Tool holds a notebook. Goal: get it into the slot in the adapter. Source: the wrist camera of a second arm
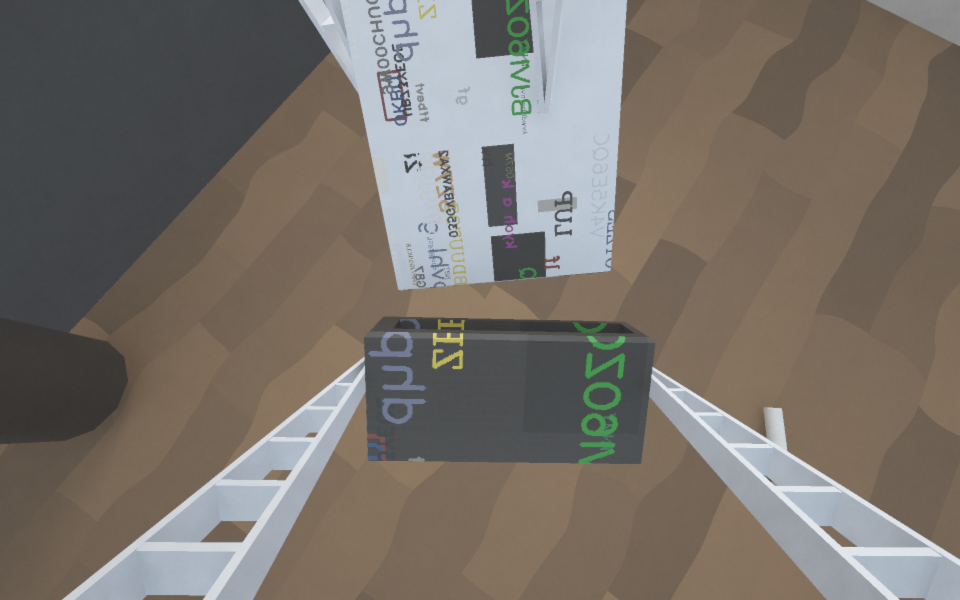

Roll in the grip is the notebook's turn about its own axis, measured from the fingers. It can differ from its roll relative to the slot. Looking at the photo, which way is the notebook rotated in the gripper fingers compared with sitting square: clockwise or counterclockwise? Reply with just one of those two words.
counterclockwise

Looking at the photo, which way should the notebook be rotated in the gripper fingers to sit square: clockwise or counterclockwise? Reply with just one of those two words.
clockwise

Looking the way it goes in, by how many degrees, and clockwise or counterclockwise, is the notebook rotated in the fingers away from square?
It's rotated 20° counterclockwise away from square.

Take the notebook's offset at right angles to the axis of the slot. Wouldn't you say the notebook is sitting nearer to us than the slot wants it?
No

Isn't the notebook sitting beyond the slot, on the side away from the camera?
Yes

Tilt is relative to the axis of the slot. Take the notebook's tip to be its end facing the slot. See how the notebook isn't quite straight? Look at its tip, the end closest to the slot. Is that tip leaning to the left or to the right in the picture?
Right

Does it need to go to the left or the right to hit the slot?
right

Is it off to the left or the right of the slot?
left

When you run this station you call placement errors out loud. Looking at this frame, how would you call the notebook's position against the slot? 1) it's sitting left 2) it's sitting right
1

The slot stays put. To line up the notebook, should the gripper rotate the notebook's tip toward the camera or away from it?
Rotate the tip 15° toward the camera.
